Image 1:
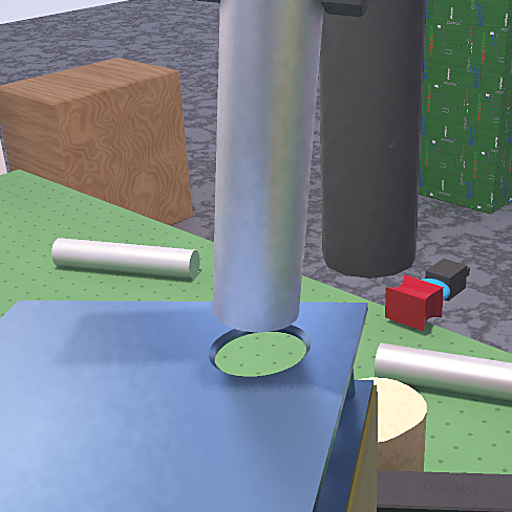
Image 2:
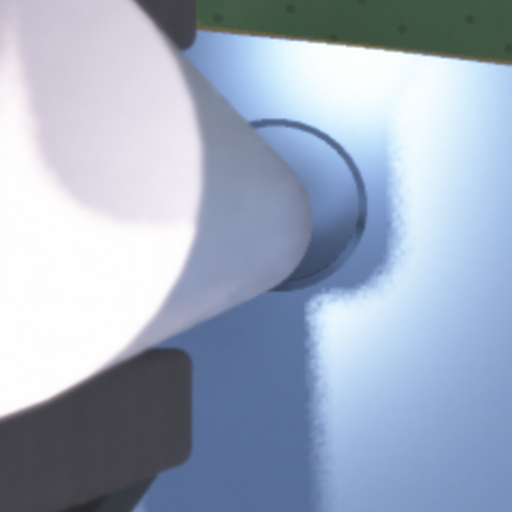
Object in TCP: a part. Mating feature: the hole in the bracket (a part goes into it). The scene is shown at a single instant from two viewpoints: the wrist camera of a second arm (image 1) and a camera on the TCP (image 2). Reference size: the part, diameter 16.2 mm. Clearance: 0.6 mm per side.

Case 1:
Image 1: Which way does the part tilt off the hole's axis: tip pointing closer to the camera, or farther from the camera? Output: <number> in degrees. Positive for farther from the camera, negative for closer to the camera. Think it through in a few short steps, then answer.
If it were straight, the part would be seen about 62° from end-on
It's seen about 60° from end-on
Its back end leans 62 - 60 = 2° closer to the camera, so its tip points farther from the camera
=> 2

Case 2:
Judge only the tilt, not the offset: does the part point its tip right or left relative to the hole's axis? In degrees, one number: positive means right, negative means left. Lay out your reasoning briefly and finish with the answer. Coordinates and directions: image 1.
Tip at (255, 309)
50 mm back along its center line: (270, 38)
If it were straight, that would be at (217, 37)
The difference has a component of 52.4 px right
At about 6.27 px/mm, that's 52.4 / 6.27 = 8.4 mm
Its back end leans asin(8.4 / 50) = 10° that way, so its tip points left
=> -10

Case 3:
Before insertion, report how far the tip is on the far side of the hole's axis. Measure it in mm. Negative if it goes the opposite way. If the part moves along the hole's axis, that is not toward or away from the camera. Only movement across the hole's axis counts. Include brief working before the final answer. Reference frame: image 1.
Tip at (255, 309), hole at (259, 347)
Gap along the axis ≈ 5.8 mm
Pushed straight in, it lands at (259, 336)
Its miss has a component of 11.4 px farther from the camera
Scale that way ≈ 2.69 px/mm
Offset = 11.4 / 2.69 = 4.2 mm
=> 4.2
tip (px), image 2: (231, 220)
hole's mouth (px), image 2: (277, 206)
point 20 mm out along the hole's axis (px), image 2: (262, 236)
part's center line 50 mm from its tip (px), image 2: (134, 203)
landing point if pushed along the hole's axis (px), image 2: (236, 212)

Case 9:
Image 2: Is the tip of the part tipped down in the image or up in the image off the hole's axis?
down

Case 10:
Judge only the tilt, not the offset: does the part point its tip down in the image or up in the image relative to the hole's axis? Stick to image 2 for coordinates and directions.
down
